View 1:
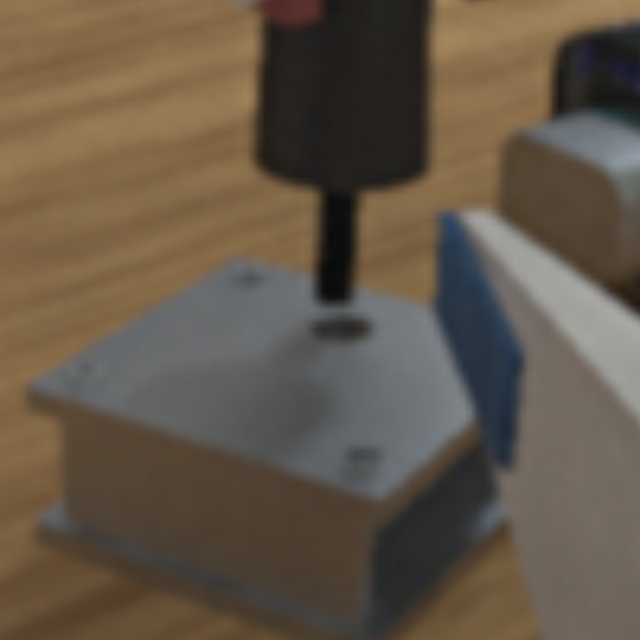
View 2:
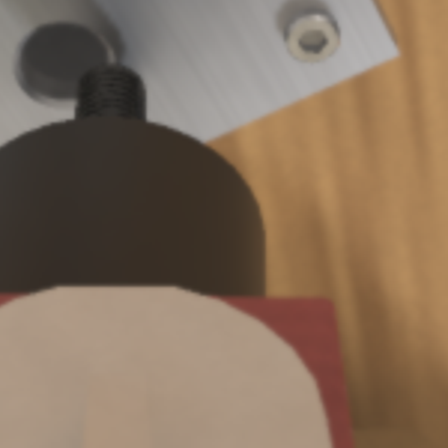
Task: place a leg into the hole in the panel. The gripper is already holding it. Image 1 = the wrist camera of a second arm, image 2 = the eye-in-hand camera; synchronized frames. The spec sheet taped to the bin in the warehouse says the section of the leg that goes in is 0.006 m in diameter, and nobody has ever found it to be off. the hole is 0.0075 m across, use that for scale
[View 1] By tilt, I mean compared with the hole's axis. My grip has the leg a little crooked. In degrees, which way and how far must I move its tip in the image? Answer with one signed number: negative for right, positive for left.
-2°

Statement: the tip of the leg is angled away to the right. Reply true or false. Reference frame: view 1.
false

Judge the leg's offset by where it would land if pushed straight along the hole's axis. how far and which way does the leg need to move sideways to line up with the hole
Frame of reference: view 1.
1.2 mm right

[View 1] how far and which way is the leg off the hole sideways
1.2 mm left

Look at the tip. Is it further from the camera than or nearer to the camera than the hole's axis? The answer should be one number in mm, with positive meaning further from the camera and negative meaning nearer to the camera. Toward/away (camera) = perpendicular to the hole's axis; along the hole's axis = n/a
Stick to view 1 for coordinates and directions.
3.9

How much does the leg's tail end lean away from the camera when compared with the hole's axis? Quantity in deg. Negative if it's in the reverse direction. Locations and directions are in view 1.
0

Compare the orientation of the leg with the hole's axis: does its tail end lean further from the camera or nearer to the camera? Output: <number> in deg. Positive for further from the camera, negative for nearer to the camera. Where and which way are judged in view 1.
0
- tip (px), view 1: (333, 299)
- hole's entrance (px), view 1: (342, 328)
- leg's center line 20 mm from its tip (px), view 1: (340, 160)
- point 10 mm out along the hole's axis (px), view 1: (344, 259)
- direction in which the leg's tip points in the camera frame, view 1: [0.00, 0.92, 0.39]
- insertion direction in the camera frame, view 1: [0.03, 0.92, 0.40]
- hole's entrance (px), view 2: (64, 66)
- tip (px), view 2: (111, 91)
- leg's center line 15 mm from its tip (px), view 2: (107, 205)
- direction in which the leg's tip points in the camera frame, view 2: [0.01, -0.69, 0.72]
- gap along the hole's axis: 2.4 mm
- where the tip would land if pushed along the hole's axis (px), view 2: (111, 75)
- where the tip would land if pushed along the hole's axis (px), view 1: (333, 315)

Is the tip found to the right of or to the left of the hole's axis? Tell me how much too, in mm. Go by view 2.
right, 4.0 mm

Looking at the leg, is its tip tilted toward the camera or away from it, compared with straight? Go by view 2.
toward
